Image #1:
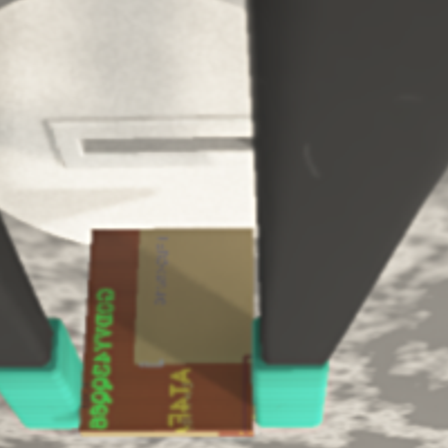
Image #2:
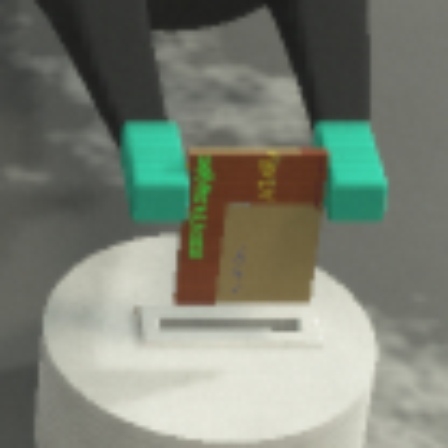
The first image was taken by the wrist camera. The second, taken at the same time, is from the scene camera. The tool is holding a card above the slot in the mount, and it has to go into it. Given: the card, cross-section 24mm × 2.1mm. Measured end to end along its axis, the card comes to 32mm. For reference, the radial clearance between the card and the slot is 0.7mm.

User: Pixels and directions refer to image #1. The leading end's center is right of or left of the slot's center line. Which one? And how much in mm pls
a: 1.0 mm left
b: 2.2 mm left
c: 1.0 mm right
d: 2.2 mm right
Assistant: c

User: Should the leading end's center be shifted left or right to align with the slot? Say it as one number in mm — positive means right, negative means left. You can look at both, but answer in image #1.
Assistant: -1.0

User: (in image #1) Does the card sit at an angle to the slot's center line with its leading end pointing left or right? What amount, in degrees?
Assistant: 0°

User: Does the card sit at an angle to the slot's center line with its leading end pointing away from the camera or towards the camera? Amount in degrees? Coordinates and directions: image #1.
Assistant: away, 1°

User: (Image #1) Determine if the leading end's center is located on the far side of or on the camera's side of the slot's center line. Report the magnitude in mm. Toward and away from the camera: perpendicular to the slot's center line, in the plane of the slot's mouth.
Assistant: far side, 6.3 mm
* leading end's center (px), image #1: (173, 230)
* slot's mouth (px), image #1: (168, 146)
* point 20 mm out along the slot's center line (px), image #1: (165, 271)
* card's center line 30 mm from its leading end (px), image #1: (167, 421)
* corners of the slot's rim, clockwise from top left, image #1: (78, 140), (256, 137), (256, 152), (83, 155)
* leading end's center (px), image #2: (241, 301)
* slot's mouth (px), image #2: (229, 323)
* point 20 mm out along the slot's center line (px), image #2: (241, 233)
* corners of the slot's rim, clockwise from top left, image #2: (158, 317), (298, 317), (301, 329), (160, 329)
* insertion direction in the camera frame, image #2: [-0.04, 0.82, 0.57]
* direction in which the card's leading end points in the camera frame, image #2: [-0.03, 0.83, 0.55]
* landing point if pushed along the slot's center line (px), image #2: (235, 345)
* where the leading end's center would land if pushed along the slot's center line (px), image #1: (174, 173)

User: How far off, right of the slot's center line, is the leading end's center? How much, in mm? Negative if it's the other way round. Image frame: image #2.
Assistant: +1.6

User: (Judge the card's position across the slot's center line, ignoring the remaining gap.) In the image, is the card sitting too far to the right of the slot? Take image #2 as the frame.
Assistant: Yes
